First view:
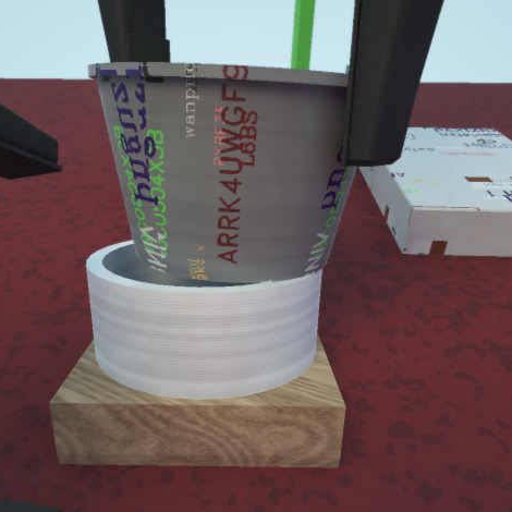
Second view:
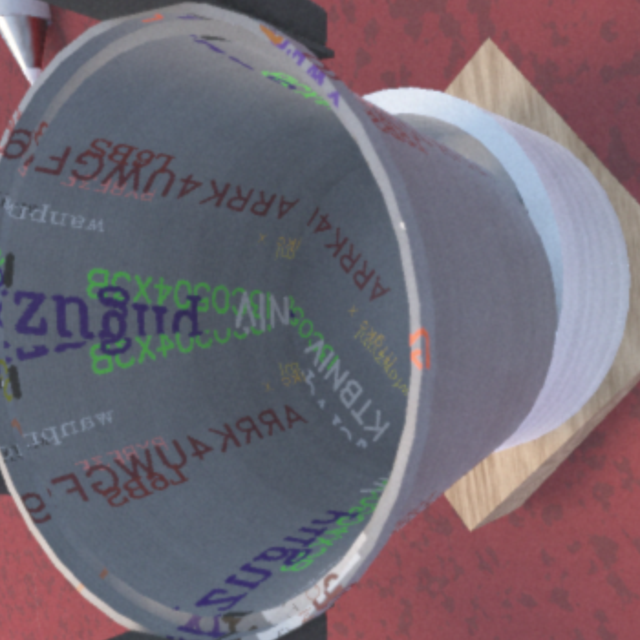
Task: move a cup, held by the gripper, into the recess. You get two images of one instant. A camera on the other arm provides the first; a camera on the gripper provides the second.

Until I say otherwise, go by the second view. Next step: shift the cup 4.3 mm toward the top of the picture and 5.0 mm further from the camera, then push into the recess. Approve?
No. Swing the cup's tail end 3° toward the top of the picture, pivoting on its leading end. Then make that move, and slide it straight in.
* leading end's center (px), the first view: (232, 251)
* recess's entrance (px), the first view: (206, 257)
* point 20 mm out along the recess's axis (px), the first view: (205, 174)
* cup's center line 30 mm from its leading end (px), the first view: (237, 123)
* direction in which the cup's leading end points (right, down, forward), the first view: [-0.05, 0.91, 0.41]
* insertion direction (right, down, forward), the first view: [-0.02, 0.93, 0.38]
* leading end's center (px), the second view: (412, 310)
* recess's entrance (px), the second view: (390, 281)
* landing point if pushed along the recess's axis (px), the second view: (417, 310)
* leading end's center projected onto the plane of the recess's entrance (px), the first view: (232, 256)
